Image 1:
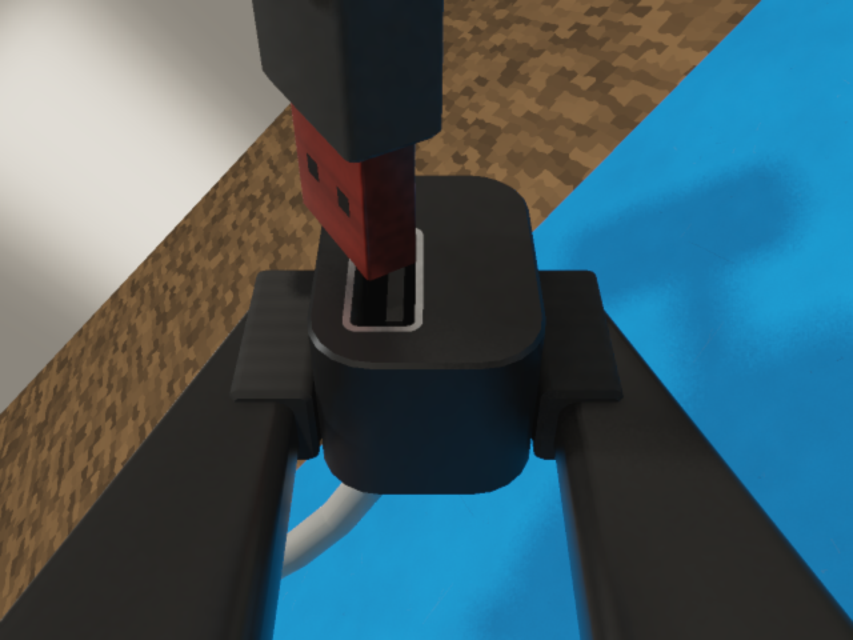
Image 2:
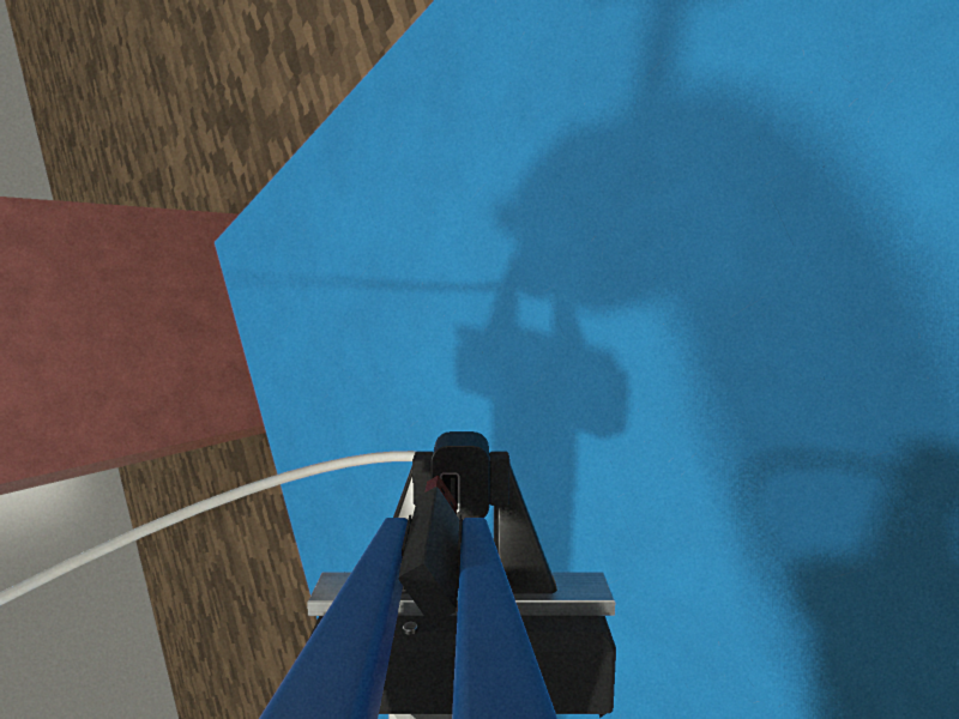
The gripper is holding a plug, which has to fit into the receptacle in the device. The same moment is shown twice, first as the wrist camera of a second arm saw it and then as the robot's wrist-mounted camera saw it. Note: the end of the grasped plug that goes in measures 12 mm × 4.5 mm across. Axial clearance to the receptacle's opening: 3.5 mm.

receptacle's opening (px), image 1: (385, 276)
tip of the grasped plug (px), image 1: (357, 232)
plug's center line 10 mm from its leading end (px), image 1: (350, 128)
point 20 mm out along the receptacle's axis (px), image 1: (375, 50)
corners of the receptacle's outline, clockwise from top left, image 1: (358, 231), (416, 231), (415, 326), (349, 326)
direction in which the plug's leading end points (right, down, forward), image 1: [0.00, 0.71, 0.70]
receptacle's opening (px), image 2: (449, 492)
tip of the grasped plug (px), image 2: (442, 492)
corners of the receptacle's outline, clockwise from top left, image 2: (441, 474), (457, 474), (457, 510), (442, 510)
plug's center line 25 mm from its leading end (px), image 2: (436, 532)
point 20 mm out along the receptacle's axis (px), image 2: (446, 520)
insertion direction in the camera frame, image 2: [0.00, -0.17, 0.99]
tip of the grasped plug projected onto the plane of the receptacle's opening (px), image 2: (443, 488)
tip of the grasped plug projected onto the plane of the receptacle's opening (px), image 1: (360, 265)

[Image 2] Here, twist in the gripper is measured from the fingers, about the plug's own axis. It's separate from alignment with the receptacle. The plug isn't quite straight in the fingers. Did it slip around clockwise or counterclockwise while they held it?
It slipped around counterclockwise, 31 degrees.

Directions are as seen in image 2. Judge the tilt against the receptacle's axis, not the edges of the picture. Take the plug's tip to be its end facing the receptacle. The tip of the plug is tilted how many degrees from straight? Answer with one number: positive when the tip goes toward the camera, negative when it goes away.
+3°

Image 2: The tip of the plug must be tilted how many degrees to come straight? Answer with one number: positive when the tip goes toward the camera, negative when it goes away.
-3°

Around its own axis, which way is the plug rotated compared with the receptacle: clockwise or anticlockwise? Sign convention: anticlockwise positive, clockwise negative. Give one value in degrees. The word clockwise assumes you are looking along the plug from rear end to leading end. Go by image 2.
+31

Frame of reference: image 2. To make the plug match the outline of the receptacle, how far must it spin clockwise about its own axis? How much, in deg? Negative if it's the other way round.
+31

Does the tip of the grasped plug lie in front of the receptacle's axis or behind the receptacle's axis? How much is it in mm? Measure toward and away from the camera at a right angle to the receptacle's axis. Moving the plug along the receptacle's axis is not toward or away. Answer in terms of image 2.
1 mm in front
